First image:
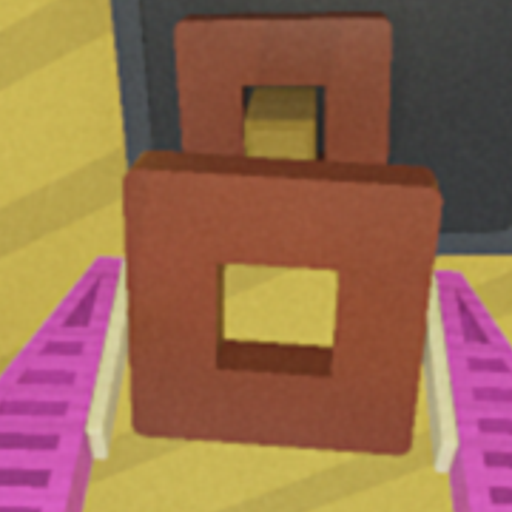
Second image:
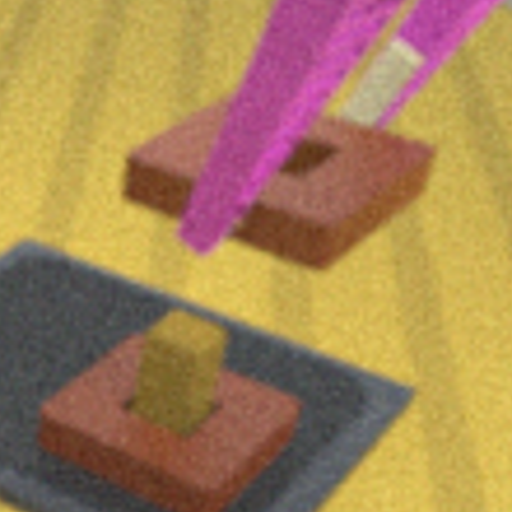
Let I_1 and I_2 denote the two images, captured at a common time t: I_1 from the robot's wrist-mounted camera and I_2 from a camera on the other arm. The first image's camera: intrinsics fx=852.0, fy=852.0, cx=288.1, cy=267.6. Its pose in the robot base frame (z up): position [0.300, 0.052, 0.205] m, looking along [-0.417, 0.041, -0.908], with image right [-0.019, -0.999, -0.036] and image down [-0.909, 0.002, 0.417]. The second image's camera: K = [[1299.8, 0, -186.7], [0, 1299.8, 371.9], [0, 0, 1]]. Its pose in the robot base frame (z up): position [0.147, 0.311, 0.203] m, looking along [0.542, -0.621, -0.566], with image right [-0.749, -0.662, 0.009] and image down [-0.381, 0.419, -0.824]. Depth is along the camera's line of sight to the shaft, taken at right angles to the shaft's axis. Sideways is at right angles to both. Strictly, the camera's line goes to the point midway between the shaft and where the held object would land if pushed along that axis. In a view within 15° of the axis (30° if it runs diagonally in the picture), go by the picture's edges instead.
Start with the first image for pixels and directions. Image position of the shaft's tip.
[279, 156]

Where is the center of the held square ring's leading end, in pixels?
[280, 293]

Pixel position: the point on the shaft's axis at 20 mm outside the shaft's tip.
[274, 190]

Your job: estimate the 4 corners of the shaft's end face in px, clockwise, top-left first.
[251, 130], [306, 130], [306, 182], [253, 182]

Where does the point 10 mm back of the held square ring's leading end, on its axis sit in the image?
[275, 320]

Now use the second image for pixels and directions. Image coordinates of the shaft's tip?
[187, 326]

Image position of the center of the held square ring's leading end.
[272, 195]

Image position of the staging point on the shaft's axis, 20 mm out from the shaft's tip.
[202, 251]

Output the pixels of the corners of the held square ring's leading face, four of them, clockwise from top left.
[116, 199], [231, 129], [428, 191], [322, 275]

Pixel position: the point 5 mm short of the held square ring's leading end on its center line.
[276, 174]

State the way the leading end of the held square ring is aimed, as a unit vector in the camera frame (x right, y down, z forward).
[0.03, 0.82, 0.58]

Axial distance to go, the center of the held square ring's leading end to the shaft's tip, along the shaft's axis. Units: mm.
37.5 mm

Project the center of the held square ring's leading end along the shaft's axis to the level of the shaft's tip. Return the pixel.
[238, 343]

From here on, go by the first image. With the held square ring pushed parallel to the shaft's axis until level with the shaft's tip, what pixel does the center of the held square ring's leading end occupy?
[288, 212]

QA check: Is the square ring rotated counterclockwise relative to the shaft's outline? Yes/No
No

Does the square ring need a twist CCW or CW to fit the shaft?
It needs a 3° twist CCW.

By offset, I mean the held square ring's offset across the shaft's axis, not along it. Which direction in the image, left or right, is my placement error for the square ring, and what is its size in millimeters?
Right, 3.2 mm

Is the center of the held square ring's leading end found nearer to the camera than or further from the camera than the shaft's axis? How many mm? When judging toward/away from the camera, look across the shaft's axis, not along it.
further, 11.6 mm
